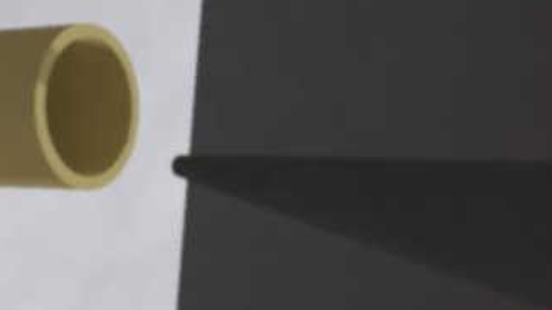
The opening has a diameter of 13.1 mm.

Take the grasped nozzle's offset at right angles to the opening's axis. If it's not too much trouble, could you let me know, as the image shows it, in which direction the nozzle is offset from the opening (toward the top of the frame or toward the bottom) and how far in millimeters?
Toward the bottom of the frame, 5.6 mm
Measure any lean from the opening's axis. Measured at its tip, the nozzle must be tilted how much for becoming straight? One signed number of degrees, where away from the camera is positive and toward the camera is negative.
-20°
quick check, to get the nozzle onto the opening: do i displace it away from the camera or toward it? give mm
toward the camera, 10.2 mm
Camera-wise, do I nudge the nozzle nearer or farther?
nearer
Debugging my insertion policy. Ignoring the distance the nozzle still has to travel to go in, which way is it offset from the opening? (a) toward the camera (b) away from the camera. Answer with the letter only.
b
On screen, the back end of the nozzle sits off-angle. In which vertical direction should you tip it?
Up
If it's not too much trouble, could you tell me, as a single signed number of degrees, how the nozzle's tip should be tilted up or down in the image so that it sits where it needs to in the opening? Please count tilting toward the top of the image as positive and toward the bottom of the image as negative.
-5°
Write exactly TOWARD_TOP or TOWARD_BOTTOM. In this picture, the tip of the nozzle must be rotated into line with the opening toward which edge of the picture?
TOWARD_BOTTOM
